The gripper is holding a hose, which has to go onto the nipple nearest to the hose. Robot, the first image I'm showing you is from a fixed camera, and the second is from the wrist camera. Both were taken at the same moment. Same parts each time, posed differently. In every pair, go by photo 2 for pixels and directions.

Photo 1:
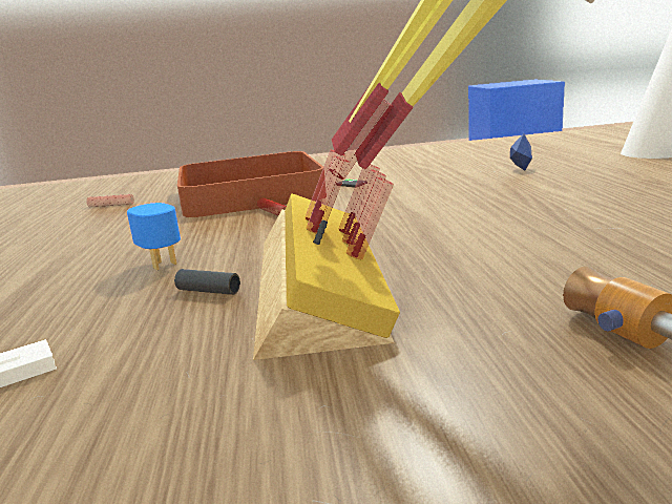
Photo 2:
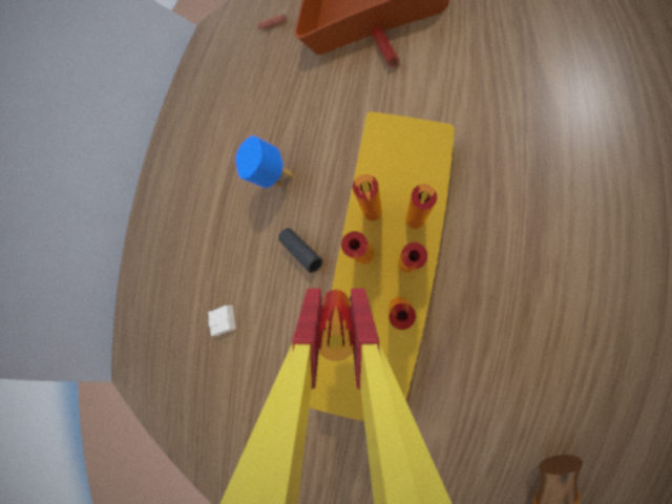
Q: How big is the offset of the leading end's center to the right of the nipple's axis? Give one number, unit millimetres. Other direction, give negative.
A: -3
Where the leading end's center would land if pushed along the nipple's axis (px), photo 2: (345, 298)
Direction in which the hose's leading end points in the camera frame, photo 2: [0.00, -0.08, 1.00]

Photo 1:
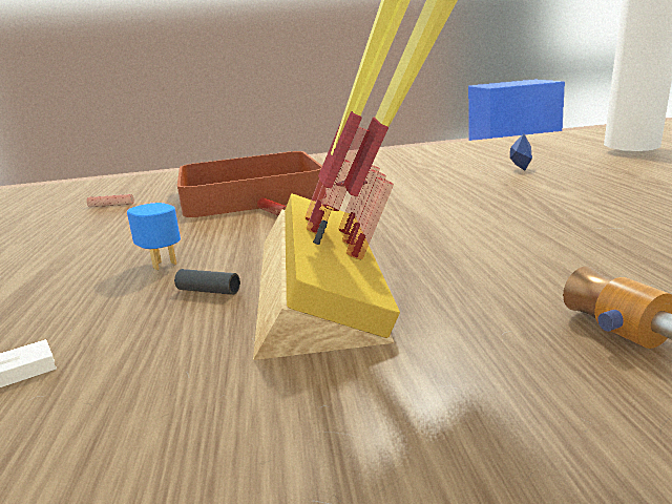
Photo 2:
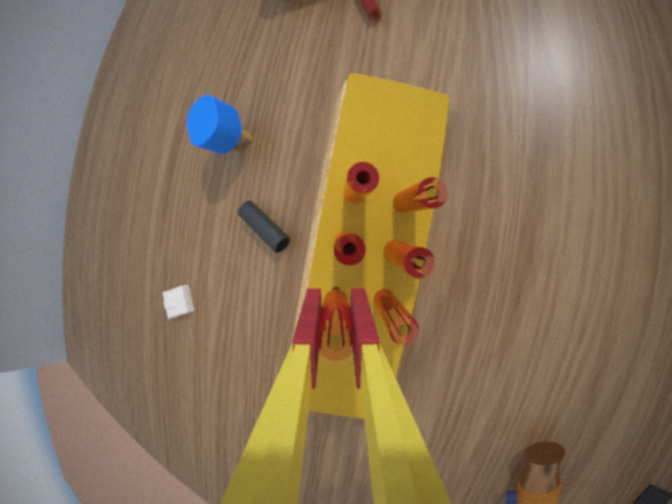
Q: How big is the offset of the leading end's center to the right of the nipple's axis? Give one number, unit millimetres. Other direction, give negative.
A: 0
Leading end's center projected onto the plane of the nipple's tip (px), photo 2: (336, 297)
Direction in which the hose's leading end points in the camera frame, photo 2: [0.00, -0.08, 1.00]

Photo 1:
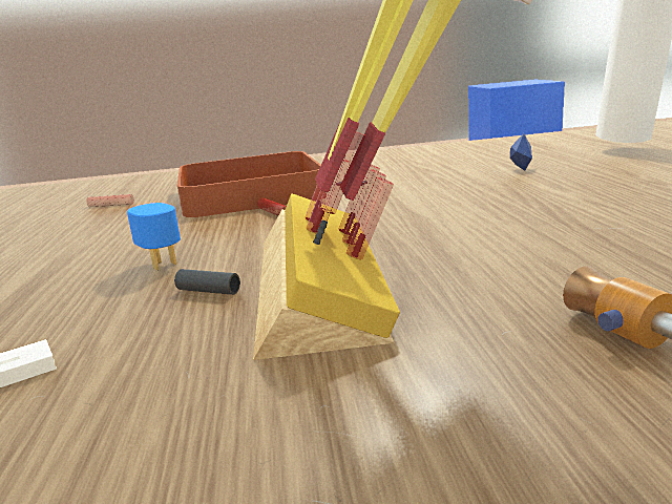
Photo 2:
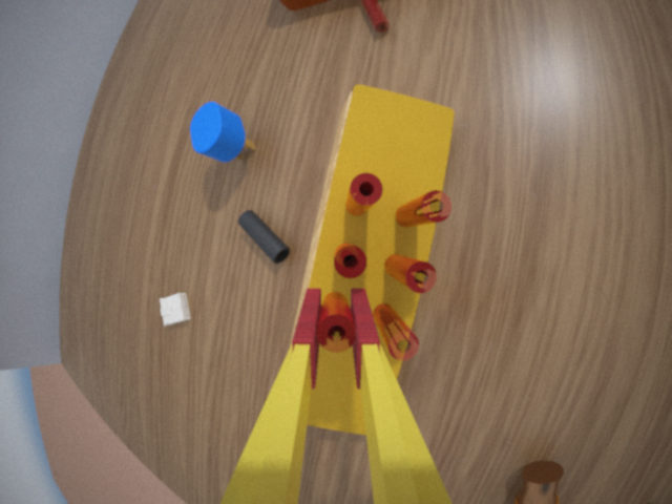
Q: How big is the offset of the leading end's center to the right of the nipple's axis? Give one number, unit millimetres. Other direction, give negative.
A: 0
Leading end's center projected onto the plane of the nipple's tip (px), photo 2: (335, 301)
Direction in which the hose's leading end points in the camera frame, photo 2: [-0.01, -0.01, 1.00]

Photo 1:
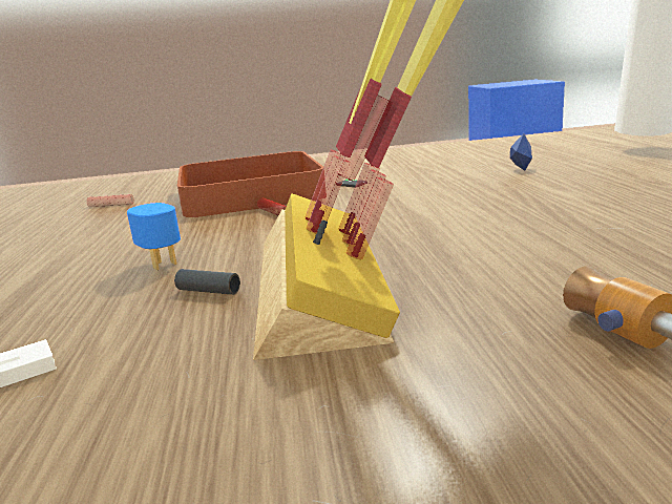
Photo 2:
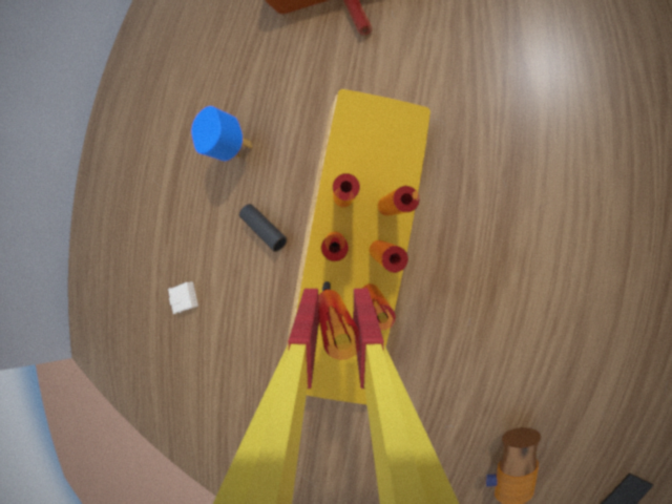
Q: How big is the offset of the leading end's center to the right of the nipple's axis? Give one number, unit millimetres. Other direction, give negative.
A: +2
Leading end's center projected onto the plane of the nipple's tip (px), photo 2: (330, 289)
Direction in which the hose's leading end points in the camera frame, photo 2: [-0.10, -0.07, 0.99]

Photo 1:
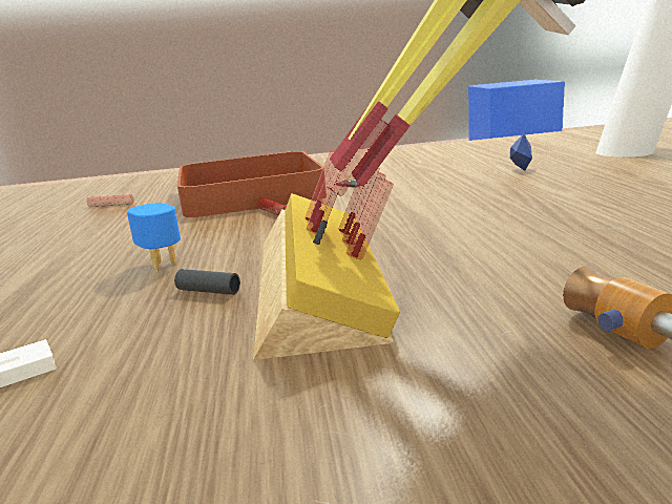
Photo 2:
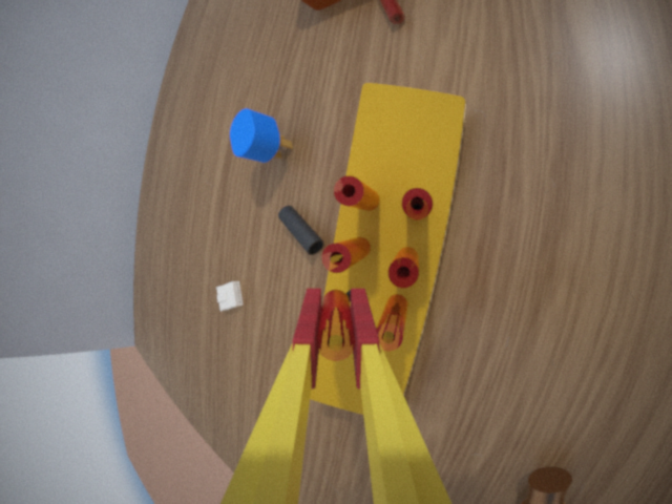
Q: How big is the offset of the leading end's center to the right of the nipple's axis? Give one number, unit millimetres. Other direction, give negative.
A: 0
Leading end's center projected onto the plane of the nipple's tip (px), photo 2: (345, 292)
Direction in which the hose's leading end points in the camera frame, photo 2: [0.00, -0.08, 1.00]

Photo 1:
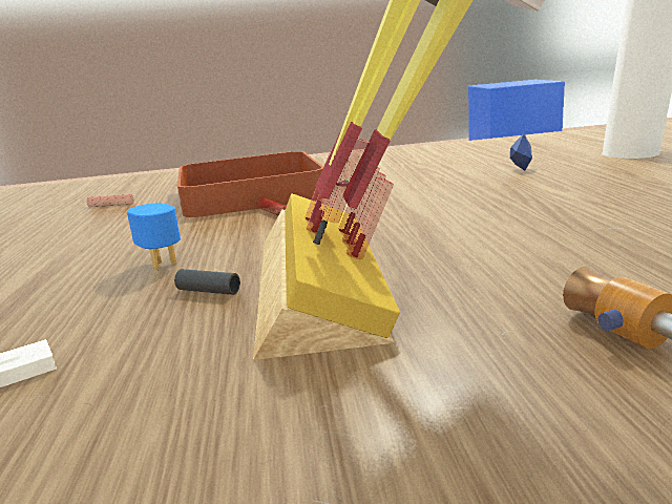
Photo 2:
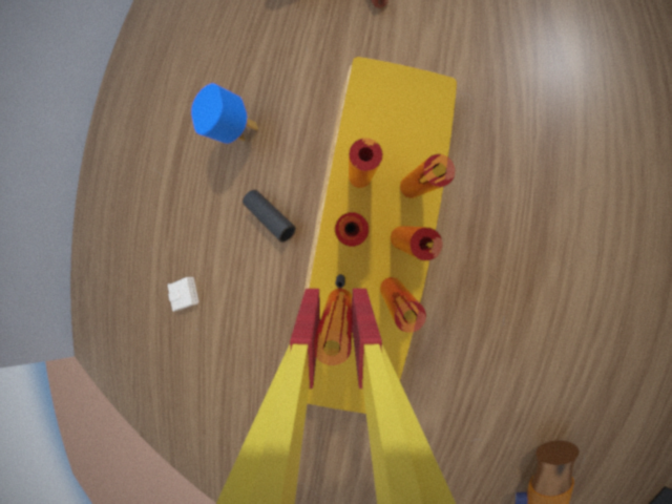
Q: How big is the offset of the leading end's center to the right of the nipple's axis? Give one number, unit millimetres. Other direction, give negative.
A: 0
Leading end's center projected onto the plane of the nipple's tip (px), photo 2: (340, 298)
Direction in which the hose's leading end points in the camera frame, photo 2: [0.06, -0.13, 0.99]
